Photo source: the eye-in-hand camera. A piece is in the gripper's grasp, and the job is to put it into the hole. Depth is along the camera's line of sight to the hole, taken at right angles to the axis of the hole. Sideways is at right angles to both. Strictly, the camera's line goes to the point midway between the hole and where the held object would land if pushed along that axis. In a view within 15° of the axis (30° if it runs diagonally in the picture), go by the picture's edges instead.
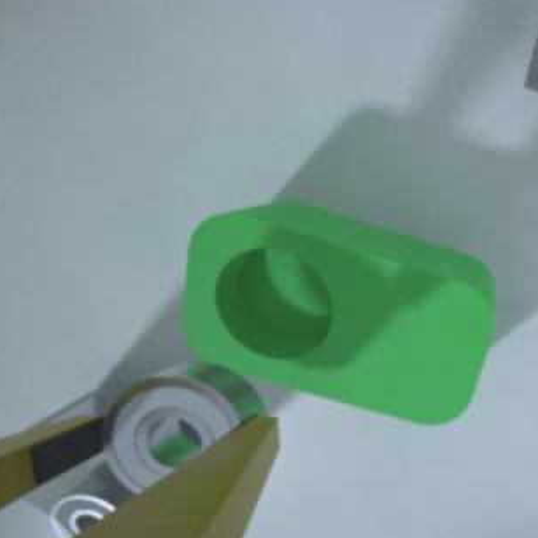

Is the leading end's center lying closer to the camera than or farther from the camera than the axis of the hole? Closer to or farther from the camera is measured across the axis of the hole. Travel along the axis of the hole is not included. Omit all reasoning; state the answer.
farther
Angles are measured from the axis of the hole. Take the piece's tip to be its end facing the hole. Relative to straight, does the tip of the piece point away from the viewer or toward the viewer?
away
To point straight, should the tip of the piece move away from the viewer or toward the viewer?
toward
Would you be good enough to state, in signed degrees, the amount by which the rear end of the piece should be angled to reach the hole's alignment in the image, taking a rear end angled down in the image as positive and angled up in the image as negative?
+5°
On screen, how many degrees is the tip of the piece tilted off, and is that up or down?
5°, down
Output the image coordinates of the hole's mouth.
(274, 306)
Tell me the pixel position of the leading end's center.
(203, 423)
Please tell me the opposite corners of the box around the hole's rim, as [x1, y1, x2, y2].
[215, 248, 332, 359]
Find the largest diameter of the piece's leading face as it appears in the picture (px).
133 px
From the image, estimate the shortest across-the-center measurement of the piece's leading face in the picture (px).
117 px
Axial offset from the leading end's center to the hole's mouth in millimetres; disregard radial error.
20.1 mm
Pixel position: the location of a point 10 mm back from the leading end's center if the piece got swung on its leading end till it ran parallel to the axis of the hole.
(174, 449)
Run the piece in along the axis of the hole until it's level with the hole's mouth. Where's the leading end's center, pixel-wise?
(249, 381)
